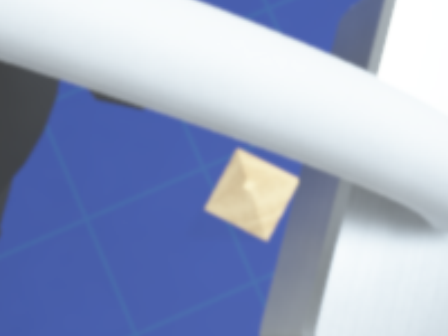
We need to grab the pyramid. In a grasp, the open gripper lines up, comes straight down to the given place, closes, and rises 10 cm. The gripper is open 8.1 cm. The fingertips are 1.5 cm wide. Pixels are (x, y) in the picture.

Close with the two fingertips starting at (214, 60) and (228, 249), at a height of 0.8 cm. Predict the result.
It slips out of the fingers as they lift.
